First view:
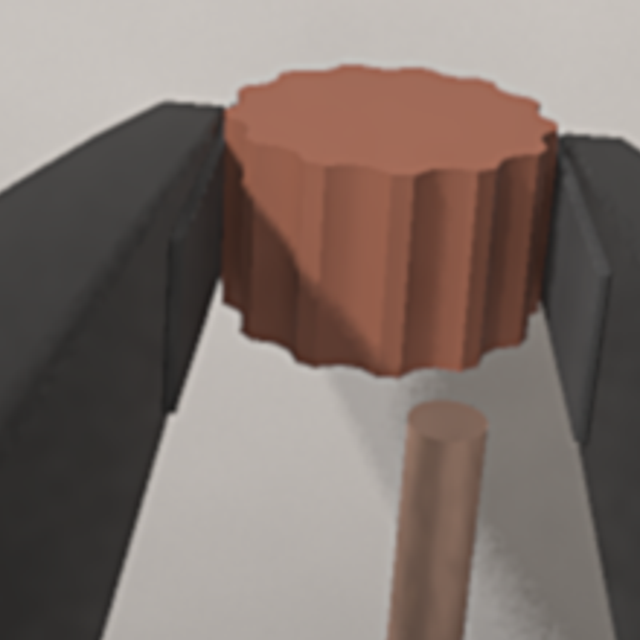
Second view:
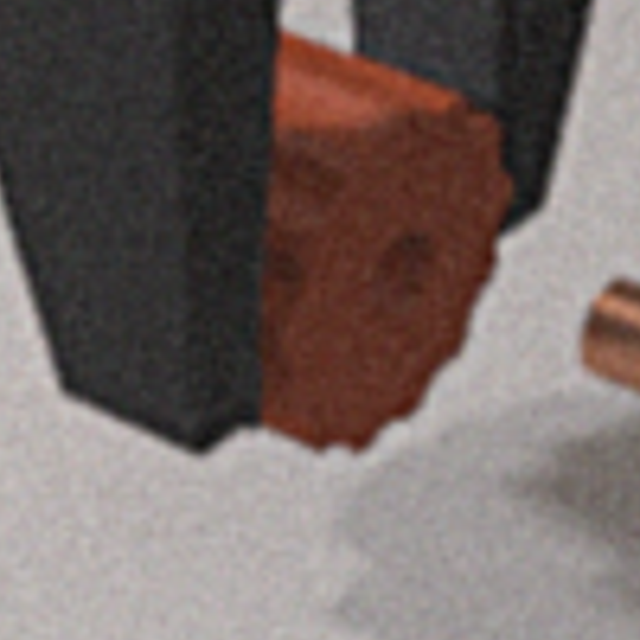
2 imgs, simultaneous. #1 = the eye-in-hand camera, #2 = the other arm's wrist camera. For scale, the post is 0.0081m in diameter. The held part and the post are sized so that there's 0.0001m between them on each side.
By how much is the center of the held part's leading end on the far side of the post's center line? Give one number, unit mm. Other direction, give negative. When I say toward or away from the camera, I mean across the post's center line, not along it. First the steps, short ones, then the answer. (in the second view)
The second view: leading end at (400, 279), post at (608, 326)
The first view: leading end at (381, 294), post at (447, 420)
Let g be the gap along the axis, d the offset away from the second view's camera, and s the offset downward in the second view
s ≈ 2.4 mm
In the second view it looks 16.2 mm out along the axis: 0.88 g - 0.47 d = 16.2
In the first view it looks 10.6 mm out along the axis: 0.88 g + 0.33 d + 0.35 s = 10.6
Solving: g = 14.1 mm, d = -8.0 mm
=> -8.0

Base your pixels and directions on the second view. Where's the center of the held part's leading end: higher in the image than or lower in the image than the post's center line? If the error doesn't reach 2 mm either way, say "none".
Lower

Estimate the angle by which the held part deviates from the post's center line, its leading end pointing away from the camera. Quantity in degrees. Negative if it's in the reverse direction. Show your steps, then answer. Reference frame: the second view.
Leading end at (400, 279)
10 mm back along its center line: (297, 235)
If it were straight, that would be at (298, 241)
The difference has a component of 3.8 px closer to the camera
At about 7.09 px/mm, that's 3.8 / 7.09 = 0.5 mm
Its rear end leans asin(0.5 / 10) = 3° that way, so its leading end points farther from the camera
=> 3

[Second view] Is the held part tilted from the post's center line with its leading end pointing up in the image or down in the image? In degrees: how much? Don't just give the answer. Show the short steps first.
Leading end at (400, 279)
10 mm back along its center line: (297, 235)
If it were straight, that would be at (298, 241)
The difference has a component of 4.3 px up in the image
At about 12.77 px/mm, that's 4.3 / 12.77 = 0.3 mm
Its rear end leans asin(0.3 / 10) = 2° that way, so its leading end points down in the image
=> Down, 2°
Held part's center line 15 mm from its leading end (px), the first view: (391, 145)
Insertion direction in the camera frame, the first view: [-0.09, 0.97, 0.23]
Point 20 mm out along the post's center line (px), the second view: (401, 247)
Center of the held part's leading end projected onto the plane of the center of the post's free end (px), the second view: (550, 337)
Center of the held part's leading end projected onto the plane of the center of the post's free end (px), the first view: (369, 430)
